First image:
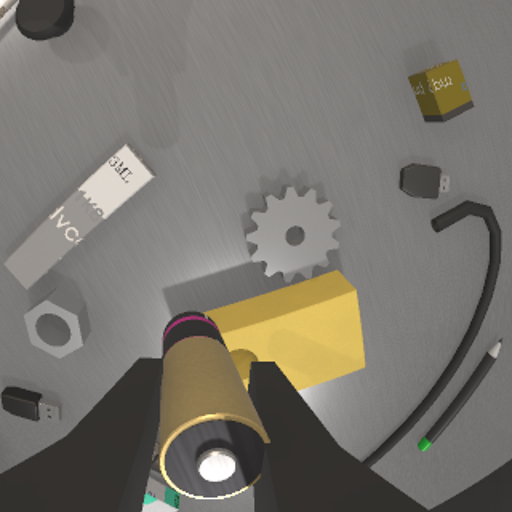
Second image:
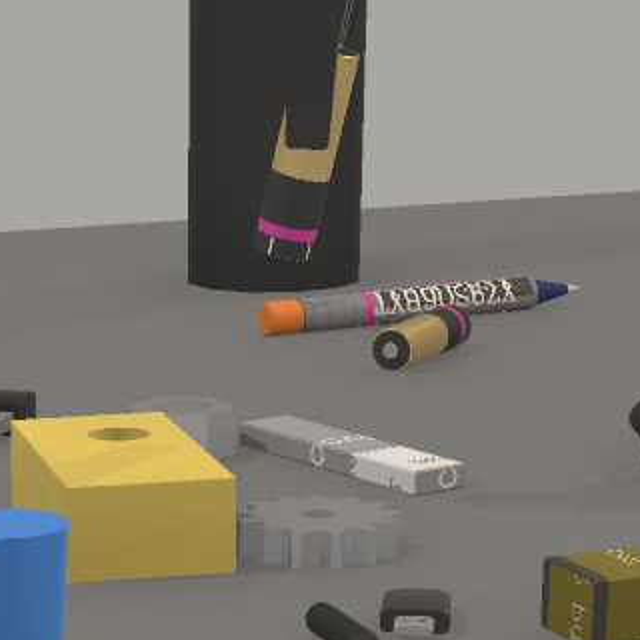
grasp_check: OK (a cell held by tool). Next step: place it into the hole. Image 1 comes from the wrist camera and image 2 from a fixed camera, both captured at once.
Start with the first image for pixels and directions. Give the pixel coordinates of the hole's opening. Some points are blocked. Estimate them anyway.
(239, 365)
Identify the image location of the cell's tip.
(191, 338)
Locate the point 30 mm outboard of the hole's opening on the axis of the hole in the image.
(247, 415)
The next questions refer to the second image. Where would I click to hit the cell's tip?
(281, 252)
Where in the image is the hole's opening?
(118, 434)
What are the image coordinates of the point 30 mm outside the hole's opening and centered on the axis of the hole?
(118, 312)
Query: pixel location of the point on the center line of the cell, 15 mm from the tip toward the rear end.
(295, 192)
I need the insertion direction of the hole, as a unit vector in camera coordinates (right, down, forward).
[0.03, 0.95, 0.32]
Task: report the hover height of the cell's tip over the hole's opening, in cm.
4.2
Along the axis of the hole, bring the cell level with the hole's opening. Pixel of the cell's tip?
(279, 420)
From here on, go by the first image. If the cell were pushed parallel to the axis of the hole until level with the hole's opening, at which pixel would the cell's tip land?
(193, 277)
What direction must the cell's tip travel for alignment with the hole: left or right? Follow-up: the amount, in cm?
1.4 cm right
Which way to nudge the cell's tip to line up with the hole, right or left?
Right
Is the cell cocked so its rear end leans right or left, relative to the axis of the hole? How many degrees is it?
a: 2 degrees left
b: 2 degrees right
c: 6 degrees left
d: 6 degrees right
d
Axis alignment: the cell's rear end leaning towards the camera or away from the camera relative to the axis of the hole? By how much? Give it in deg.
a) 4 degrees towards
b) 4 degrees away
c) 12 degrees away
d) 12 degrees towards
d
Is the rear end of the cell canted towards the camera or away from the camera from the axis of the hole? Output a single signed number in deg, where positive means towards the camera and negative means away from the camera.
12
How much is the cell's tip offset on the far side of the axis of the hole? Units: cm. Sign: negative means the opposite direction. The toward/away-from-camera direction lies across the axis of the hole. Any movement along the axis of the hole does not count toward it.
-4.0
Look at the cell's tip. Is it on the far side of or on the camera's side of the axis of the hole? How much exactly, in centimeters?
4.0 cm to the camera's side
